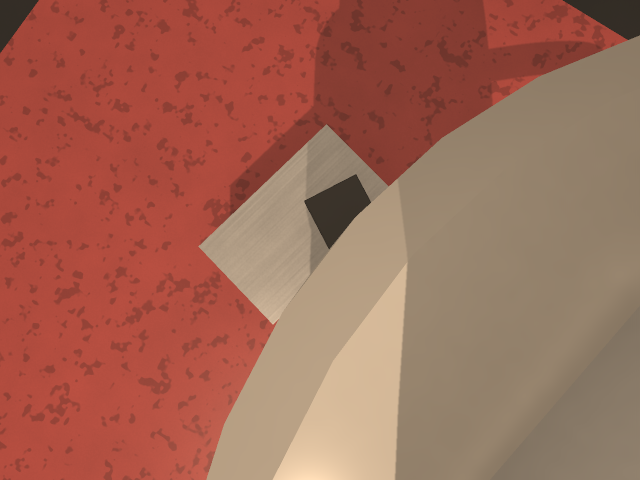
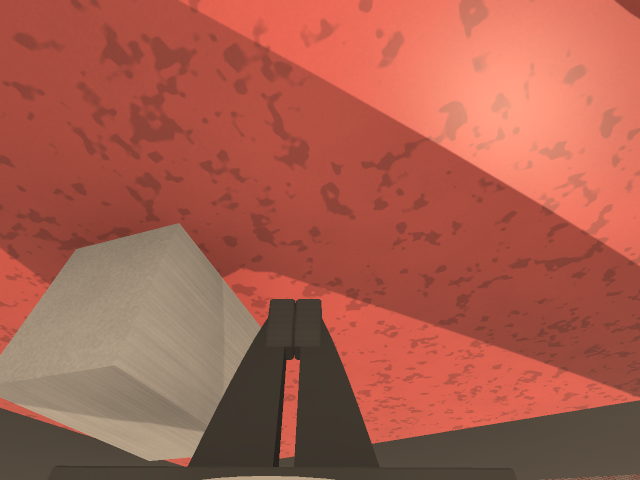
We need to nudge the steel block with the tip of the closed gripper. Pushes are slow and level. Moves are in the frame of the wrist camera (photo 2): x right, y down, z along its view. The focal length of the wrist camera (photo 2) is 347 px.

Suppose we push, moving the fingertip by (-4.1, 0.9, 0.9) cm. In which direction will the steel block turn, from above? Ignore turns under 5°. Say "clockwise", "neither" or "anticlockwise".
neither
